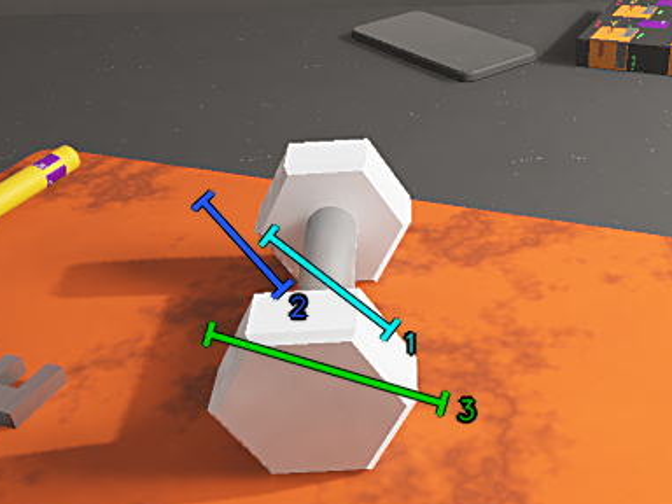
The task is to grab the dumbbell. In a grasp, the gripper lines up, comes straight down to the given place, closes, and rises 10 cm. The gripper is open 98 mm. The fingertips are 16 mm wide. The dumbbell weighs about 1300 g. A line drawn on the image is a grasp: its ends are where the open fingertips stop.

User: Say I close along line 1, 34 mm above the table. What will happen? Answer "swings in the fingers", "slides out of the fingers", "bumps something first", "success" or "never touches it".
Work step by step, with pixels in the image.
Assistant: Open fingertips: (268, 235) and (390, 329)
Way in: a finger hits the dumbbell at (271, 193).
Answer: bumps something first
